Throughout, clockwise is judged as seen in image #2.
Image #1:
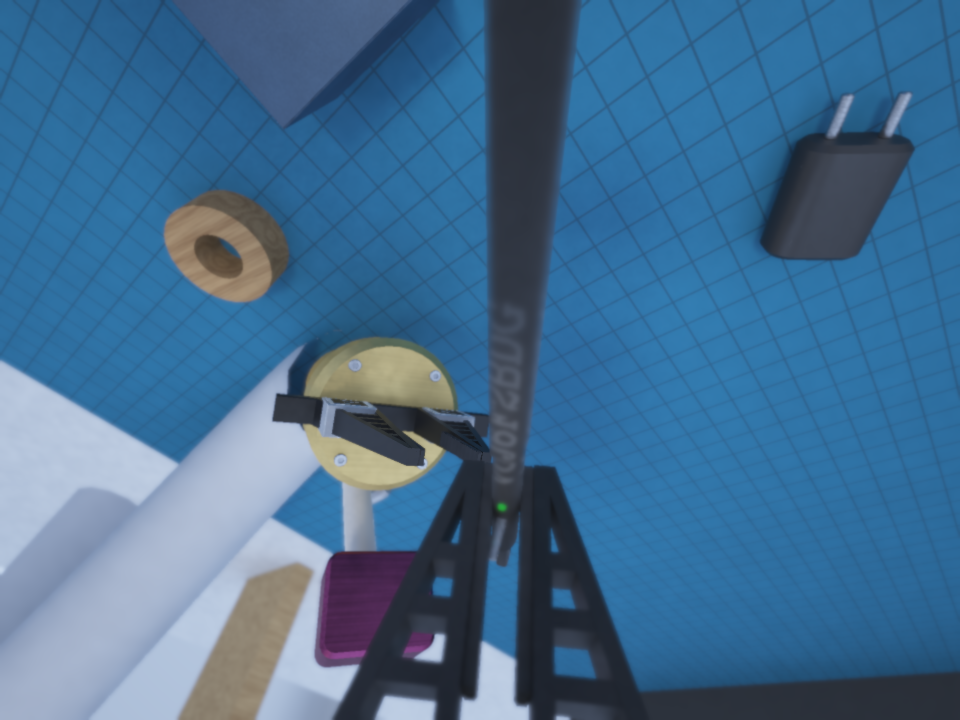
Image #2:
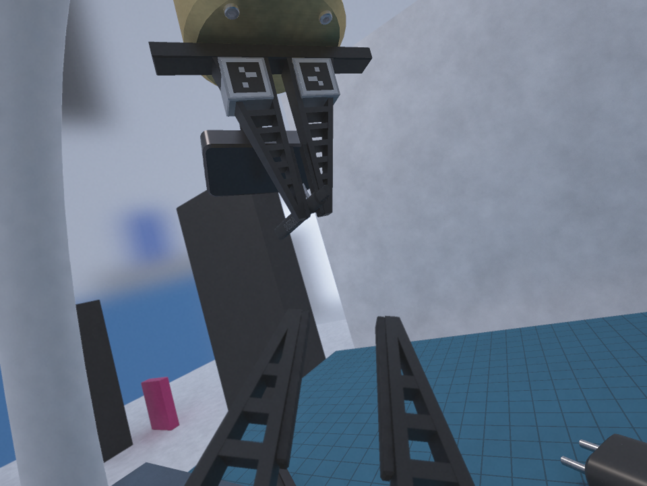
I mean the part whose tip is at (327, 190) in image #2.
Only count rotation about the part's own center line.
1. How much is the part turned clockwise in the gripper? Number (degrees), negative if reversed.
-11

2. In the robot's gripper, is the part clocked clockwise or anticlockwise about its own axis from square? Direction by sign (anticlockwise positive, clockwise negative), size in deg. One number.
11
